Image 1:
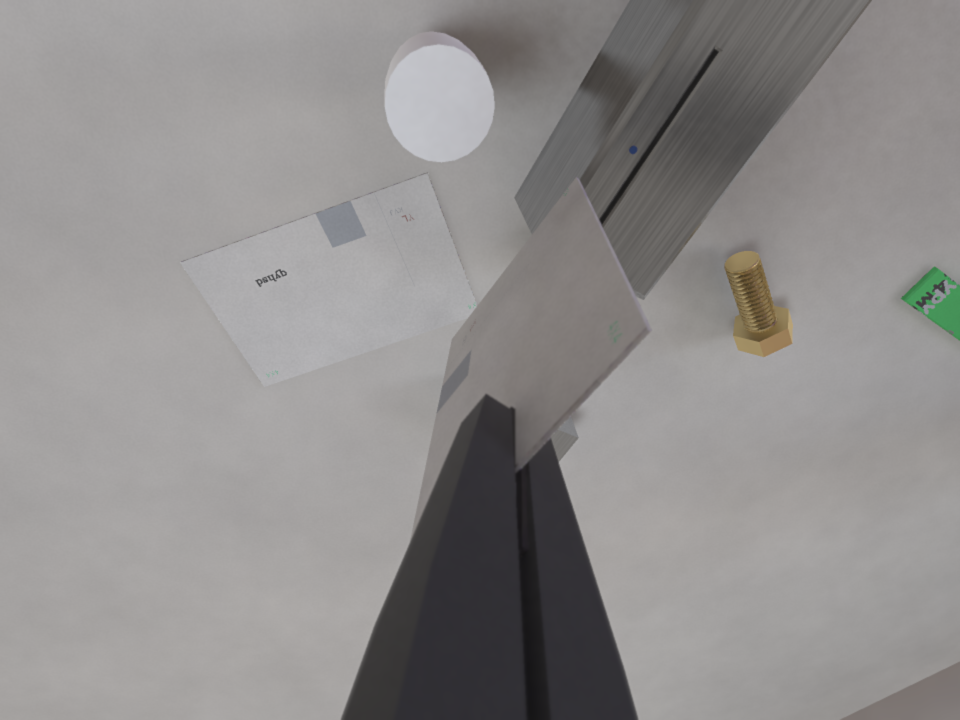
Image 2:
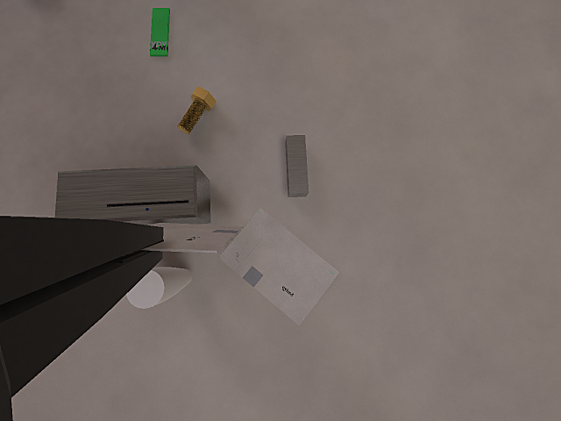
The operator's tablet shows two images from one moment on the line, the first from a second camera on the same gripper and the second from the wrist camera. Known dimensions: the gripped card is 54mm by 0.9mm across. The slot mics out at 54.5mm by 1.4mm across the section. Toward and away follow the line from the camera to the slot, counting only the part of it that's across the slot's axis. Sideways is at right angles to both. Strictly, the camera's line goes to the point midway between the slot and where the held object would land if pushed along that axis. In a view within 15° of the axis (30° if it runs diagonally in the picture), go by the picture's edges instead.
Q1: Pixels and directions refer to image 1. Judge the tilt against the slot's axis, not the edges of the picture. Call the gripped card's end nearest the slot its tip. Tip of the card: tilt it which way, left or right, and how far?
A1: 9° to the left

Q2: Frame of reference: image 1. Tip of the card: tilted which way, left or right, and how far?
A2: 9° to the right

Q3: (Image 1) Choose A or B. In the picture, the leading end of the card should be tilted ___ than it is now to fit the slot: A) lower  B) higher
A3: B

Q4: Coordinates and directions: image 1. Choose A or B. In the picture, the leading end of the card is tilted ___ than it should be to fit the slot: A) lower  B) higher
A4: A

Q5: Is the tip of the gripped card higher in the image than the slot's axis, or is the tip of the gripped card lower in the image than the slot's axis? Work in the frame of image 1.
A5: Lower

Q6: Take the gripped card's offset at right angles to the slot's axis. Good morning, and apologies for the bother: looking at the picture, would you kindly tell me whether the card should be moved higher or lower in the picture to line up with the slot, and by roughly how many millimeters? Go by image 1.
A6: Higher, by 25 mm

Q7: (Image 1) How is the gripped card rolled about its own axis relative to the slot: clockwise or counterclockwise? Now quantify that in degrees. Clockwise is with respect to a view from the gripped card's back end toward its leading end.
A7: Clockwise, 6°

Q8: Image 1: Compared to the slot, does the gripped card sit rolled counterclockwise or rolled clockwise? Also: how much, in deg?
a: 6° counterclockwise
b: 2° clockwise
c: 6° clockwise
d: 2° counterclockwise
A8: c

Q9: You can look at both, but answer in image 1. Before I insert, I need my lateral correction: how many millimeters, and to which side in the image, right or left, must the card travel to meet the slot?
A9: 34 mm, right

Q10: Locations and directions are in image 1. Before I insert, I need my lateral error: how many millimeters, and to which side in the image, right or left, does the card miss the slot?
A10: 34 mm, left
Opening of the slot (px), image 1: (645, 157)
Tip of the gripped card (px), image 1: (511, 264)
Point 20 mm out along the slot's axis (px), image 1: (676, 181)
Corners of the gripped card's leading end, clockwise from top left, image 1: (572, 181), (575, 183), (457, 336), (454, 335)
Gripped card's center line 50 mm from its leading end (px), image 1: (510, 352)
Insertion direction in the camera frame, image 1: [-0.11, -0.55, 0.83]
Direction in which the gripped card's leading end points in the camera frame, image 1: [0.05, -0.47, 0.88]
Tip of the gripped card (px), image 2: (202, 225)
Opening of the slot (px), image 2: (147, 203)
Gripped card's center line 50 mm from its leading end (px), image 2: (174, 234)
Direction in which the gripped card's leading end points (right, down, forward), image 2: [-0.04, -0.03, 1.00]
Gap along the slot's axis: 6 mm
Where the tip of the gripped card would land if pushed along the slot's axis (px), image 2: (204, 225)
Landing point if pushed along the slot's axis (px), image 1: (507, 255)
